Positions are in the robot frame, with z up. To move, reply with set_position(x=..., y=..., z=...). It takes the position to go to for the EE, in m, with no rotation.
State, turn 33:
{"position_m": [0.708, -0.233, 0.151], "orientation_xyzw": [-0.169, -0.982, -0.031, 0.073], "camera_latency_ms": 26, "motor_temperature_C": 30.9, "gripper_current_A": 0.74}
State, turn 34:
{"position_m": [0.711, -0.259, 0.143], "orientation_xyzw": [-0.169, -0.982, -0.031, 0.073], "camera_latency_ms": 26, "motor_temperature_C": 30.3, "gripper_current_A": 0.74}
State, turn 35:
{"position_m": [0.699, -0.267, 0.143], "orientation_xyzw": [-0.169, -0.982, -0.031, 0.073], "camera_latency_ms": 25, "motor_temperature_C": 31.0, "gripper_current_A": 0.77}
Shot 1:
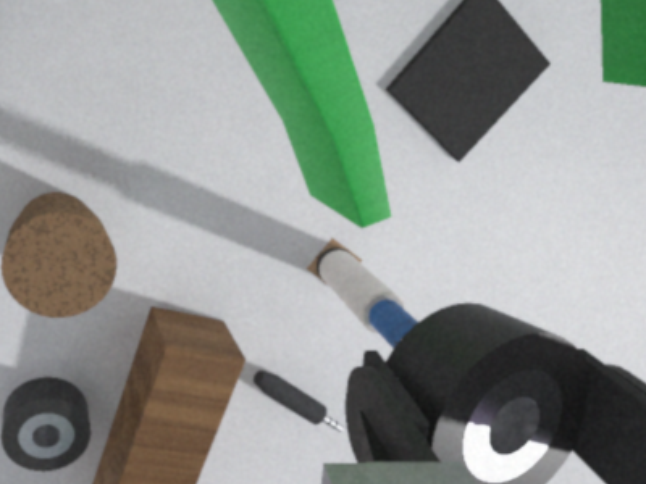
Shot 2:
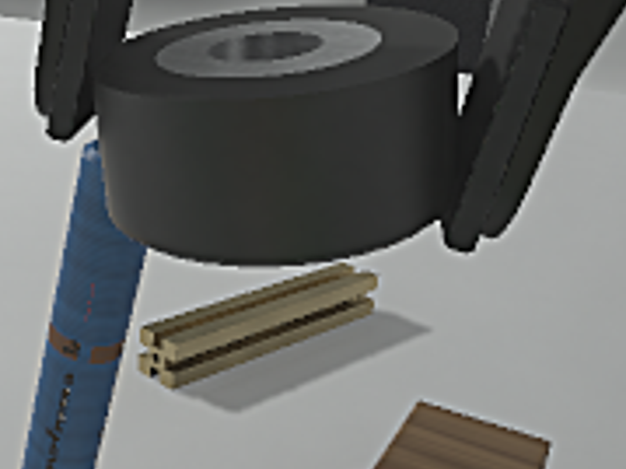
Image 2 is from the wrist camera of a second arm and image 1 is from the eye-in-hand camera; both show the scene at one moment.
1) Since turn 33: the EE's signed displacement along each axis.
[-0.009, -0.034, -0.008]

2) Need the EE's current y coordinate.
-0.267 m
